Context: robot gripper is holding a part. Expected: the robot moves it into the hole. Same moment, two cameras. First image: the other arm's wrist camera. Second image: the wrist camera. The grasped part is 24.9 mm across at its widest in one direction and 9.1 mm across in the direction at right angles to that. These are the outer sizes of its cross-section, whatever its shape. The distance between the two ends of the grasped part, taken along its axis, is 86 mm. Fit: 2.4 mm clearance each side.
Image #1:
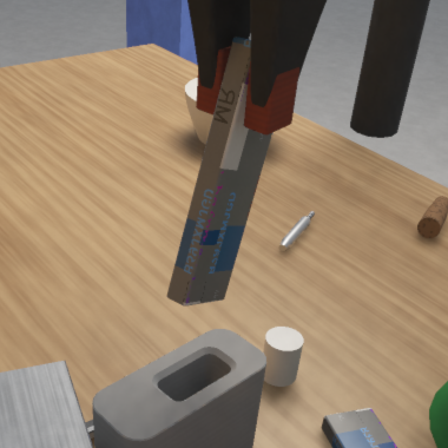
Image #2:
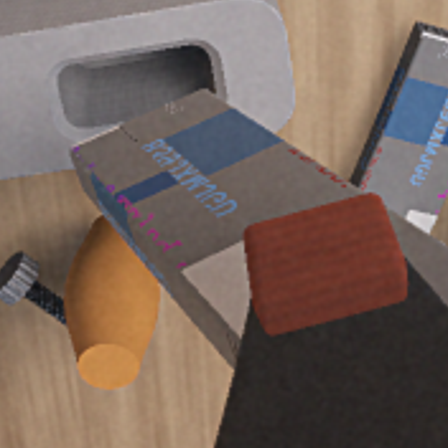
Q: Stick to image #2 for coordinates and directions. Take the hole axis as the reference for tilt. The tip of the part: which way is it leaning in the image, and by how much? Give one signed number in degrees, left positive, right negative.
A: 19°
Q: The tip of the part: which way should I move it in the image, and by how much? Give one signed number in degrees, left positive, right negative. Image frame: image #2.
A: -19°
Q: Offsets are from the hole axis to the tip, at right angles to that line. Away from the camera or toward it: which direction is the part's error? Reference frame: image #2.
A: Toward the camera.
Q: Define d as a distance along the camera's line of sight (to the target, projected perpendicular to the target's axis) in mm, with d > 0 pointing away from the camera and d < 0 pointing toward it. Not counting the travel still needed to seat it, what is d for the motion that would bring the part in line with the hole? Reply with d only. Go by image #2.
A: 5.7
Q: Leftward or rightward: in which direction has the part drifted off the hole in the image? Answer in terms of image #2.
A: Rightward
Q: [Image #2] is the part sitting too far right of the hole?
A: yes
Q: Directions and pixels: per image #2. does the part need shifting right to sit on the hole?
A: no
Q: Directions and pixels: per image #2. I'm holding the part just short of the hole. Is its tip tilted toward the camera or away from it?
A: Away from the camera.
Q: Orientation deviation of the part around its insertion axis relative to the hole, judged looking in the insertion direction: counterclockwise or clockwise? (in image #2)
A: counterclockwise
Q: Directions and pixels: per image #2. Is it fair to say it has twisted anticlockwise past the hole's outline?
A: Yes
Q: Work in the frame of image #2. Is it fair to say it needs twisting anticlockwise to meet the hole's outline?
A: No
